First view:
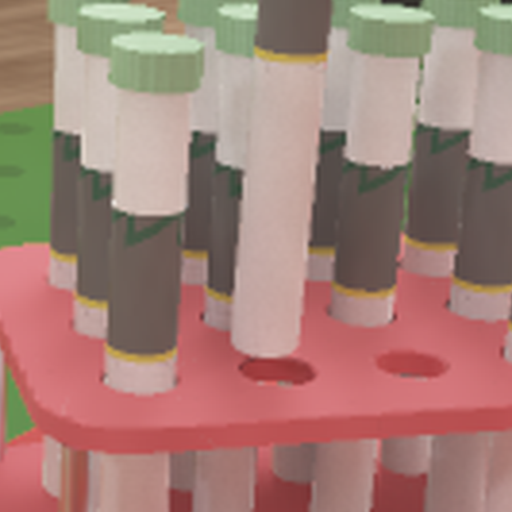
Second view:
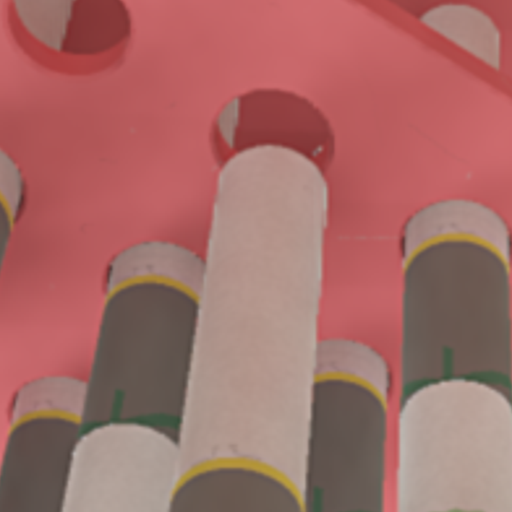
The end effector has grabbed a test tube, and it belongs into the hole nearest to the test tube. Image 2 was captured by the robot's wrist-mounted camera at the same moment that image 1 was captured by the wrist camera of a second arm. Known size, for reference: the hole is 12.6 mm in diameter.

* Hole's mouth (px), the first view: [278, 370]
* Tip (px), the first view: [263, 345]
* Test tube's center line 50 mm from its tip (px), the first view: [290, 57]
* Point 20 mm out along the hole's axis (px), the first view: [288, 259]
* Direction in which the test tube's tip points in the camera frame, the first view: [-0.06, 0.92, 0.38]
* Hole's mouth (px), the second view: [272, 142]
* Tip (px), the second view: [272, 187]
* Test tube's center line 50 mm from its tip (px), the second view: [237, 503]
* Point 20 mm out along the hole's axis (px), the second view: [259, 253]
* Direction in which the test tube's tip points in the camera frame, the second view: [-0.01, -0.70, 0.71]
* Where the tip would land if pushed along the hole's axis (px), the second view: [274, 169]
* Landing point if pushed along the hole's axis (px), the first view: [262, 364]
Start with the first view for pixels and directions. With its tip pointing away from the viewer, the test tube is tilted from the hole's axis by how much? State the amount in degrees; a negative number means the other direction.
1
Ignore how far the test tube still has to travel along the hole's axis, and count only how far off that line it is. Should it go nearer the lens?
Yes
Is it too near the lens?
No
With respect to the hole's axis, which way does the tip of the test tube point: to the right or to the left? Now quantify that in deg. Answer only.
Left, 1 degree
